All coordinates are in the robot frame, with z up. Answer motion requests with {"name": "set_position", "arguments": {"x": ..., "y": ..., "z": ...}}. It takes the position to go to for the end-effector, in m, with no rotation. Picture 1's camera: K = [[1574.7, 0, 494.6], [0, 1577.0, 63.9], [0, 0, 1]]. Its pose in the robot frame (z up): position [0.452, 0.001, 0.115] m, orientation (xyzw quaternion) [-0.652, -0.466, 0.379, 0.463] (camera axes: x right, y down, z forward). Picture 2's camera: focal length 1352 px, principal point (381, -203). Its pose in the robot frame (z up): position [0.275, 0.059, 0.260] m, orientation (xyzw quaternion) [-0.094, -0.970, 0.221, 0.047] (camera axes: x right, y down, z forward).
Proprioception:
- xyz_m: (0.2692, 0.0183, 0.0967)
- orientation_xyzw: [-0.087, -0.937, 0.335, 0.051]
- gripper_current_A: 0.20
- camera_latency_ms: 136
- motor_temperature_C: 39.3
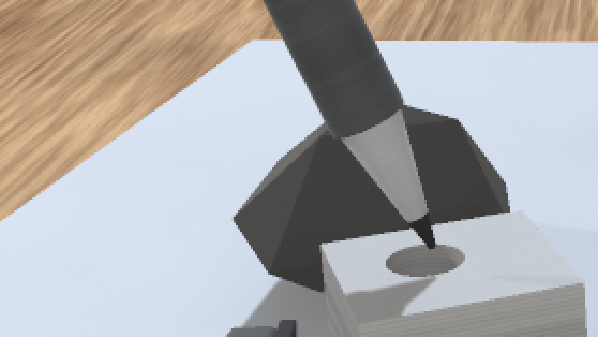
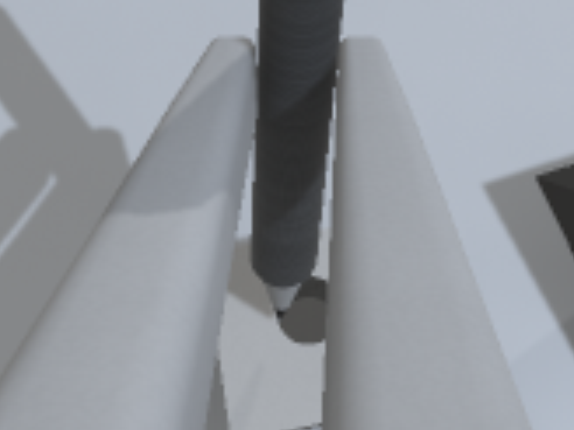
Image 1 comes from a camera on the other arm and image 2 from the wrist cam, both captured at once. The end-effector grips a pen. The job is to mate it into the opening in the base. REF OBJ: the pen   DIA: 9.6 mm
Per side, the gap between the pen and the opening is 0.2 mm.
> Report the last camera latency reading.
136 ms
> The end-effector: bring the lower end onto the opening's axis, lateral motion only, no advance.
{"name": "set_position", "arguments": {"x": 0.2647, "y": 0.0182, "z": 0.0967}}
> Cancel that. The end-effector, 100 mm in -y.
{"name": "set_position", "arguments": {"x": 0.2692, "y": -0.0817, "z": 0.0967}}
